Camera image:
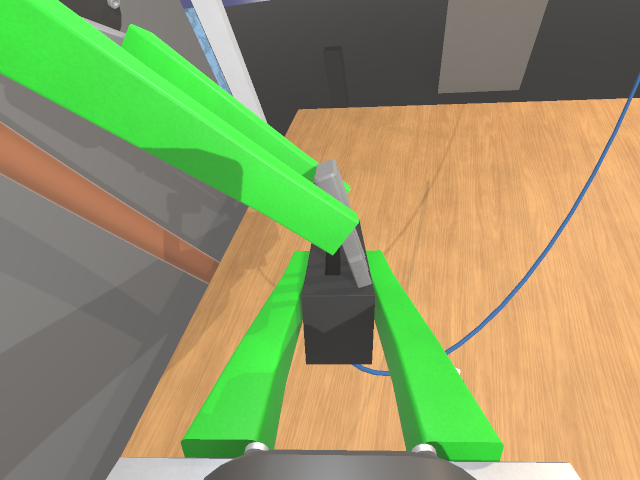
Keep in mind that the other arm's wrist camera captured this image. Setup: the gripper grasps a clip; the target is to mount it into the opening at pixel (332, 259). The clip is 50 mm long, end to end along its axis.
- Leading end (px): [361, 269]
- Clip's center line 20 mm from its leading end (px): [348, 232]
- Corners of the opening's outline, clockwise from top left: [326, 246], [340, 246], [340, 275], [324, 275]
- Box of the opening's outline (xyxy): [324, 246, 340, 275]
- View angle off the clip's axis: 60 degrees
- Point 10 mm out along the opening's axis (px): [332, 241]
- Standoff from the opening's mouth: 1.9 mm
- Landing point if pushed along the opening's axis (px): [361, 273]
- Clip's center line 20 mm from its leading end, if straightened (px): [362, 229]

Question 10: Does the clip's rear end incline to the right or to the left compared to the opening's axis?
Left

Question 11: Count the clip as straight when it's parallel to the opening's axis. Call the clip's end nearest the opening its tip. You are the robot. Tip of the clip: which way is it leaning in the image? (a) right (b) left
a

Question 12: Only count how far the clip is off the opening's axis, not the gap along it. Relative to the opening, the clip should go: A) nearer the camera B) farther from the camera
B

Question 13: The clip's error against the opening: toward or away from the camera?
Toward

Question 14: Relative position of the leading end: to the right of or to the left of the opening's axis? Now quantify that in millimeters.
14.0 mm right

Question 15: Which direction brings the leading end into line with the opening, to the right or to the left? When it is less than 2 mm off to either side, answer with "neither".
Left
